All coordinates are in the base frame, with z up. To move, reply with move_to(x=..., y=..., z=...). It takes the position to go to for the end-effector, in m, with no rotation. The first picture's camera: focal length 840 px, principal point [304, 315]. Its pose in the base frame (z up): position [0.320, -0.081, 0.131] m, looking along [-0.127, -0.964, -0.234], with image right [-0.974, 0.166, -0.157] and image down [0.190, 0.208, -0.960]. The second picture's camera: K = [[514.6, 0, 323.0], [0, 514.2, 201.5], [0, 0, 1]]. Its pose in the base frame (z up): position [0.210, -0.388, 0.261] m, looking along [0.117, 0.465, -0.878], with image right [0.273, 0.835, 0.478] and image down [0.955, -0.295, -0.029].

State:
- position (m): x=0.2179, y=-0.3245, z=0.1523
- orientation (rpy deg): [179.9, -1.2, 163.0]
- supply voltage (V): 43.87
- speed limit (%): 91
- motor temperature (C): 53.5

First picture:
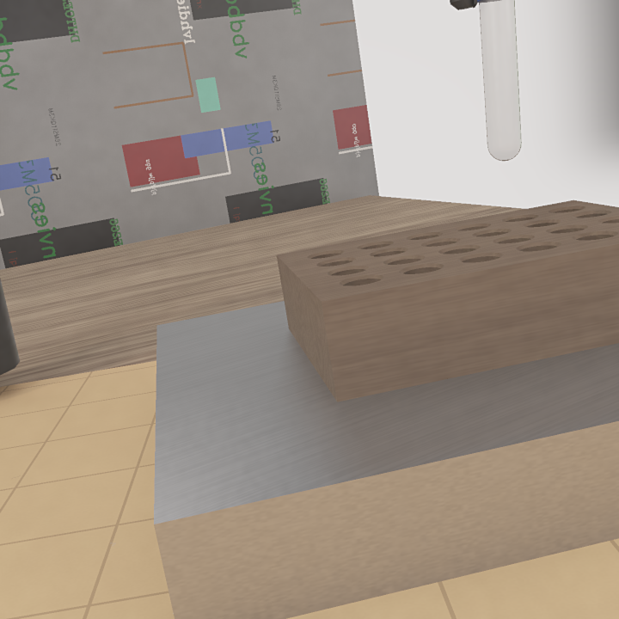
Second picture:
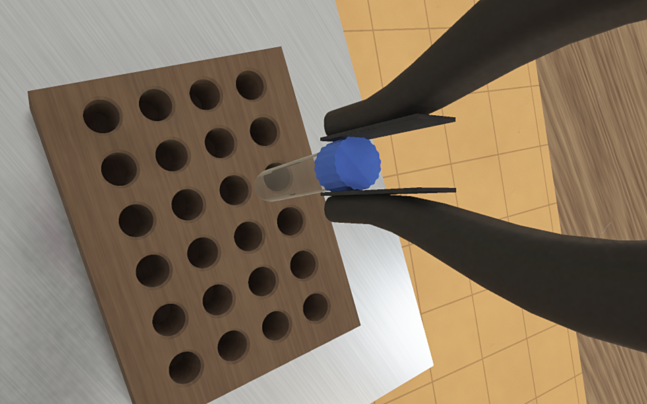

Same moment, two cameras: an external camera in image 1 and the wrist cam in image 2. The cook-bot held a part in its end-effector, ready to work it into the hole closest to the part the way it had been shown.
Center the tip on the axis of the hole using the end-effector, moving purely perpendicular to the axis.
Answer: move_to(x=0.2172, y=-0.3260, z=0.1523)
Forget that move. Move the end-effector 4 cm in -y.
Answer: move_to(x=0.2179, y=-0.3645, z=0.1523)
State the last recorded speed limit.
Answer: 91%
